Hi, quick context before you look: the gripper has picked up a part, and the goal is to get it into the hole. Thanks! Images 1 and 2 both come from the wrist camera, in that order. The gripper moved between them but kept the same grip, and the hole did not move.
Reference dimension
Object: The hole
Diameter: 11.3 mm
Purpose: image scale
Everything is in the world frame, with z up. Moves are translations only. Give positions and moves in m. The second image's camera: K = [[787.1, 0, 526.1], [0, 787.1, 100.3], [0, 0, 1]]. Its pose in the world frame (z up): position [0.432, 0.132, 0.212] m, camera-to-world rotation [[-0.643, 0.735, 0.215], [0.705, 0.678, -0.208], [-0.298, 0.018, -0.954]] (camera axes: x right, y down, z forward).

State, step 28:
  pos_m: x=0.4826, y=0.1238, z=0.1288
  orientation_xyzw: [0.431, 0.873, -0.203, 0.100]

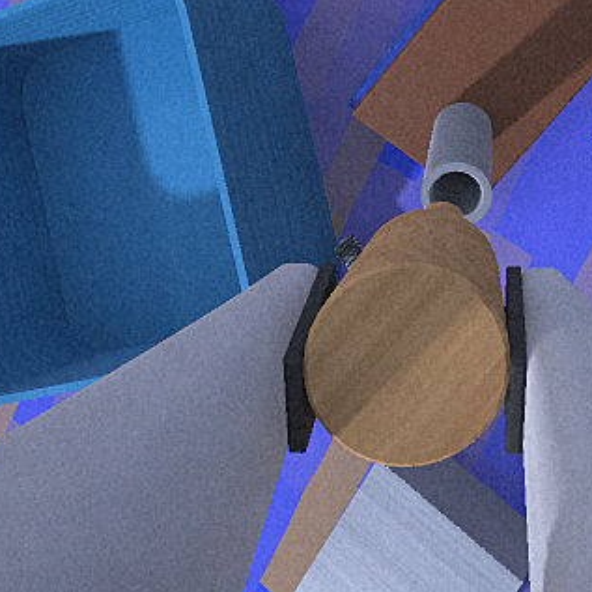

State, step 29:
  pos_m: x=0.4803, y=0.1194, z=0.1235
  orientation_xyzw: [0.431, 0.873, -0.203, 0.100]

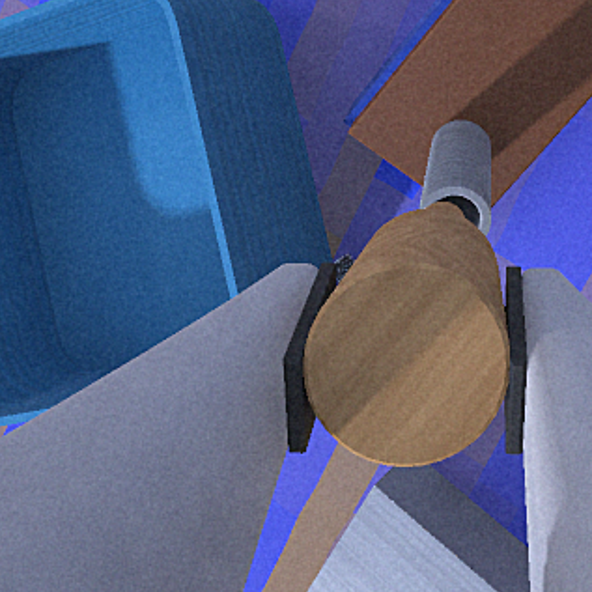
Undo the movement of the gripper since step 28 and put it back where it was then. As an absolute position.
x=0.4826, y=0.1238, z=0.1288
